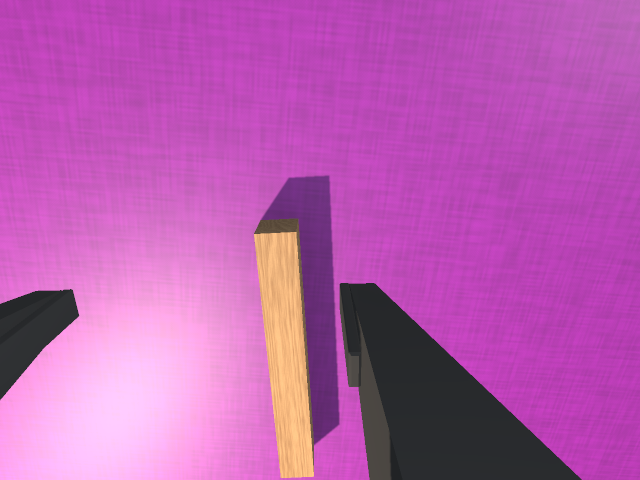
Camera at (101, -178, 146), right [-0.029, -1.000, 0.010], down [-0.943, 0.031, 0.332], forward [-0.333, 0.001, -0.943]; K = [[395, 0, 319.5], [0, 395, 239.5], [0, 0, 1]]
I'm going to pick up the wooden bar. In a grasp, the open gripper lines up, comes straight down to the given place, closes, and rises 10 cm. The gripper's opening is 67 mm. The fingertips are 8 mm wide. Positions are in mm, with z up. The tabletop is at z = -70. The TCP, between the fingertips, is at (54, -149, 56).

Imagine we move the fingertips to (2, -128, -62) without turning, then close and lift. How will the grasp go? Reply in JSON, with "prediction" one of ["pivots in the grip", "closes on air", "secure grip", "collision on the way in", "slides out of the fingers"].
{"prediction": "collision on the way in"}

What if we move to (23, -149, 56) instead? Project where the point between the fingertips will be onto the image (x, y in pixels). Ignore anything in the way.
(221, 397)

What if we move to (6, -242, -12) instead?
(461, 318)

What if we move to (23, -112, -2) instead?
(163, 303)

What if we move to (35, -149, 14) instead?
(243, 292)

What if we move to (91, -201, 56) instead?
(417, 145)

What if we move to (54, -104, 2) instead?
(126, 236)
